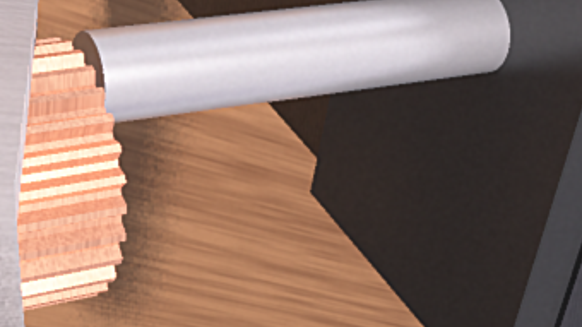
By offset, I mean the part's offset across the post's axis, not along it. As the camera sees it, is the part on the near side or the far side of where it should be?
the near side
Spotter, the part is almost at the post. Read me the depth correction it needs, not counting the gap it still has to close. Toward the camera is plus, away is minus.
-2.0 mm
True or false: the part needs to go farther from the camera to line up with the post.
True
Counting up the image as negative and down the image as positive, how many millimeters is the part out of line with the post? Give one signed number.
+10.9 mm
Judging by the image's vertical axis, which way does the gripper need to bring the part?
Up
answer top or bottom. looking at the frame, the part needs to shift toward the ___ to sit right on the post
top
